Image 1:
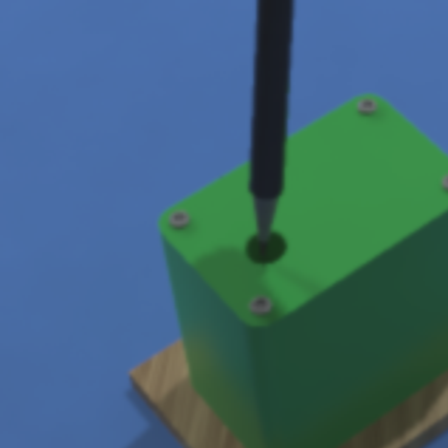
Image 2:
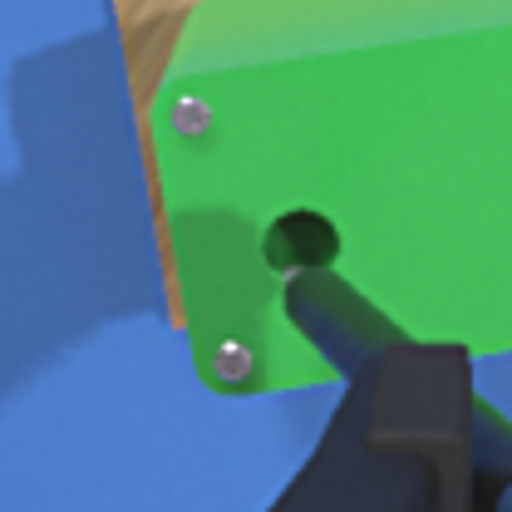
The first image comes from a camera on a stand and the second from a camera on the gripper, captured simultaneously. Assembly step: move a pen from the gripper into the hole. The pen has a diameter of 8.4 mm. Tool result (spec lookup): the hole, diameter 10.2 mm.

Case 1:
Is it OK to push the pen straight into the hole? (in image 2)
No. Swing the pen's tail end 12 degrees to the left and 7 degrees away from the viewer, pivoting on its leading end. Move the pen 2.0 mm to the right and 2.9 mm toward the viewer. Then push it straight in.
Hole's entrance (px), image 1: (266, 246)
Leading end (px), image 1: (262, 254)
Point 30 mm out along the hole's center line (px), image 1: (253, 163)
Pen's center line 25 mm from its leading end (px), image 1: (267, 171)
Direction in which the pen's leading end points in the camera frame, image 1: [-0.09, 0.86, 0.51]
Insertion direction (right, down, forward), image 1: [0.03, 0.74, 0.68]
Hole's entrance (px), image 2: (301, 246)
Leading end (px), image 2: (285, 269)
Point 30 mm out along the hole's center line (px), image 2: (299, 320)
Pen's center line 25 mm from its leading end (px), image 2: (324, 307)
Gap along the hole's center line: 1.3 mm
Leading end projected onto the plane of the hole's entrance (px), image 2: (285, 267)
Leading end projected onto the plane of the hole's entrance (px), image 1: (263, 258)
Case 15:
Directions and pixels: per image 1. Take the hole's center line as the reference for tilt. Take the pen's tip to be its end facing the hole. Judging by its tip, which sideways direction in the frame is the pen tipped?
Left
